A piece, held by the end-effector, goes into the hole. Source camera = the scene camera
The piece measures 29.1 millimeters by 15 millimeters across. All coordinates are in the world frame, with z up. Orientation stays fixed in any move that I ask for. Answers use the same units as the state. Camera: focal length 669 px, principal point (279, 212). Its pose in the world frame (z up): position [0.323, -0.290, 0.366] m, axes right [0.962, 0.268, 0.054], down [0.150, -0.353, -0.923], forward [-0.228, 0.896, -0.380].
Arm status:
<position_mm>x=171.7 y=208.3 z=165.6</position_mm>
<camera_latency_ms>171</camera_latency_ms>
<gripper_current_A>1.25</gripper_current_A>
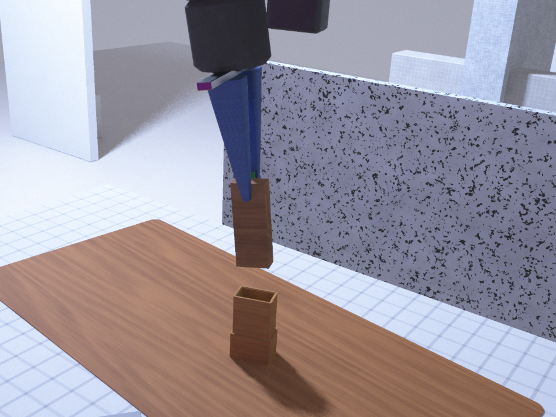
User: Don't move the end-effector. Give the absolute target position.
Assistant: x=171.7 y=208.3 z=165.6
